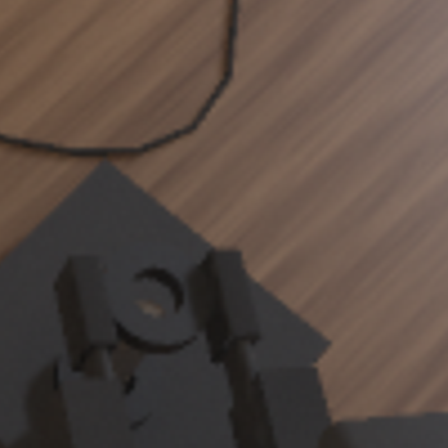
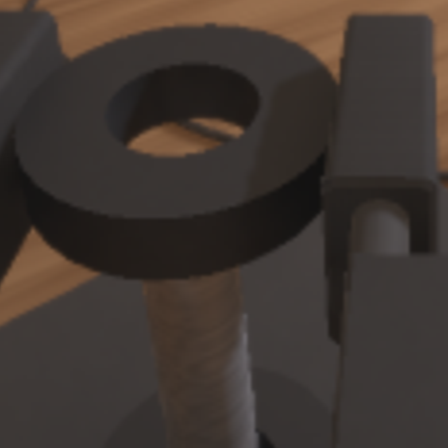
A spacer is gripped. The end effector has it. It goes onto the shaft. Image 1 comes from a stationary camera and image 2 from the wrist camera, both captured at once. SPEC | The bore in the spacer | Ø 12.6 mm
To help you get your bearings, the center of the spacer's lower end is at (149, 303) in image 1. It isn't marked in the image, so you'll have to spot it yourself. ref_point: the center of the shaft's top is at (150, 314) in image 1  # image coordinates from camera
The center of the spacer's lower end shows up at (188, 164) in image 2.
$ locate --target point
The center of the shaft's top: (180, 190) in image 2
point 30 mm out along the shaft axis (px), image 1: (186, 258)
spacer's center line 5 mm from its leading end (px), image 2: (185, 117)
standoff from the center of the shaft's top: 0.6 mm
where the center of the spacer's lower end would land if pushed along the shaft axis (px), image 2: (189, 170)
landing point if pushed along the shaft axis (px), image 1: (148, 304)

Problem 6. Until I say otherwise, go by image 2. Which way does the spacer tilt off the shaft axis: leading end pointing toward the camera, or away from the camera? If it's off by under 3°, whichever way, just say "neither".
neither

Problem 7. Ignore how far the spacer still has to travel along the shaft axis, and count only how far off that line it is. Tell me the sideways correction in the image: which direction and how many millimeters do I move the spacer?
Left, 0.9 mm

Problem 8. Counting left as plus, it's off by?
-0.9 mm

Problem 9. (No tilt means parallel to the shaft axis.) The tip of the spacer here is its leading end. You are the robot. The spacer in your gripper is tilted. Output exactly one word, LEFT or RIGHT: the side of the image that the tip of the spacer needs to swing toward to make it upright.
RIGHT

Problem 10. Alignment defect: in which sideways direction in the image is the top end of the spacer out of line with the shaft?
Right

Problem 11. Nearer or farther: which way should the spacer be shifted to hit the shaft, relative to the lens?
Nearer

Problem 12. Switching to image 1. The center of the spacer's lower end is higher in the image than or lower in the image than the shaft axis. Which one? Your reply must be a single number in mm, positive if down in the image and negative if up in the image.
-2.6

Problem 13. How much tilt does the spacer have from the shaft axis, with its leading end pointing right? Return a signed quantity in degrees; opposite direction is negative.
-2.1
